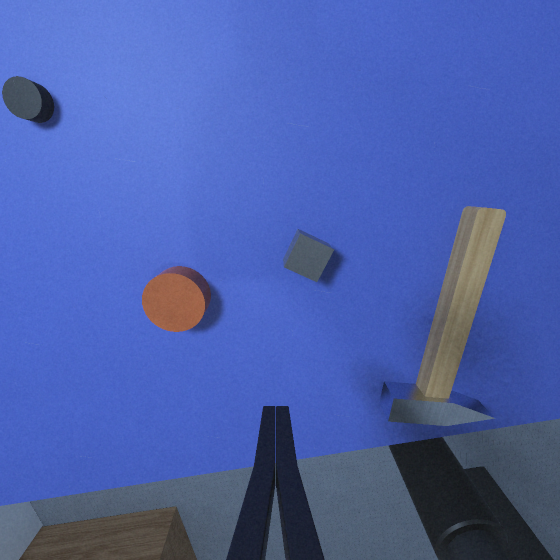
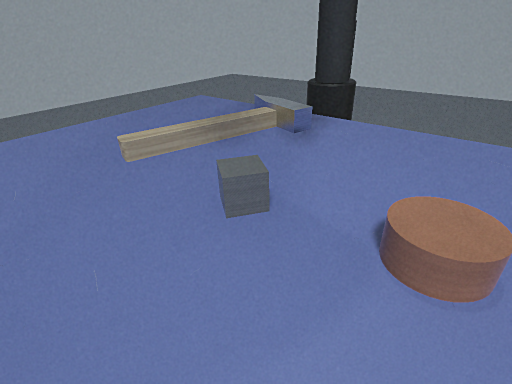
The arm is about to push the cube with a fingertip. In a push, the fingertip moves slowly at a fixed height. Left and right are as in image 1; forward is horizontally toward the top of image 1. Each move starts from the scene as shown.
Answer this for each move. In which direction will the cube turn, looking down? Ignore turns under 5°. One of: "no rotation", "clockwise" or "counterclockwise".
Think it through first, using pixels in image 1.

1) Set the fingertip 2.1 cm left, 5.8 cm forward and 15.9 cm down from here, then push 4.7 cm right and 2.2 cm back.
Center of mass: (307, 254)
Path: (252, 235) to (303, 259)
Looking along the push, its line passes 0.7 cm right of the center of mass.
Pushing on the right turns it counterclockwise.
Answer: counterclockwise

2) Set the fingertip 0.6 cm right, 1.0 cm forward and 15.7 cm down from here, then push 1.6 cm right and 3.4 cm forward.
Center of mass: (307, 254)
Path: (282, 286) to (300, 250)
Looking along the push, its line passes 0.6 cm left of the center of mass.
Pushing on the left turns it clockwise.
Answer: clockwise
